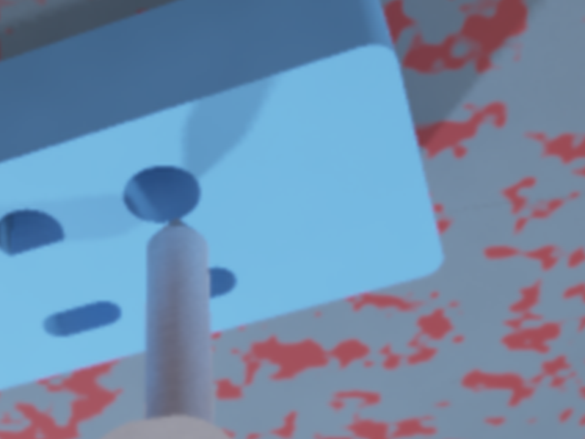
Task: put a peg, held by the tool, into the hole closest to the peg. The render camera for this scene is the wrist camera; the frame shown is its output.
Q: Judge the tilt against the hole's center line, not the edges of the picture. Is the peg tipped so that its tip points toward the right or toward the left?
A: Its tip points toward the right.

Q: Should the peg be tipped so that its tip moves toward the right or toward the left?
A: Its tip should move toward the left.

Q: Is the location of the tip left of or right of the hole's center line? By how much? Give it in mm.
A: 1.6 mm right

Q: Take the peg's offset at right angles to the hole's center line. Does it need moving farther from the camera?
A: No.

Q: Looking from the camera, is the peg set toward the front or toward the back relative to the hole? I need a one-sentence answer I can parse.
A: It is set toward the back.

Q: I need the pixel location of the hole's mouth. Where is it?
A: (162, 194)

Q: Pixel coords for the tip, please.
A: (176, 223)

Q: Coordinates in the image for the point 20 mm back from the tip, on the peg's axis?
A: (178, 337)

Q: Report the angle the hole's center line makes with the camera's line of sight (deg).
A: 42.9

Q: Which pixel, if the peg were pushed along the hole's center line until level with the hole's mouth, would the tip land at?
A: (175, 207)
